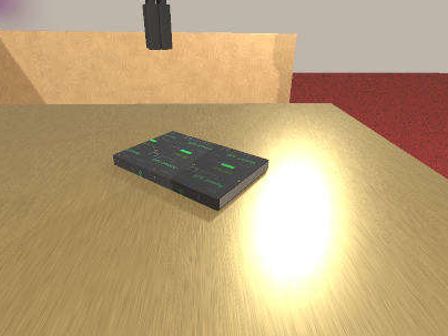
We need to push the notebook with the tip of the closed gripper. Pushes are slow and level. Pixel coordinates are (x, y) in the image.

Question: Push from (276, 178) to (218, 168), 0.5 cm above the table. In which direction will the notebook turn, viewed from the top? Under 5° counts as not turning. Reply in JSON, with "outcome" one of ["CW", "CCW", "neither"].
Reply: {"outcome": "neither"}
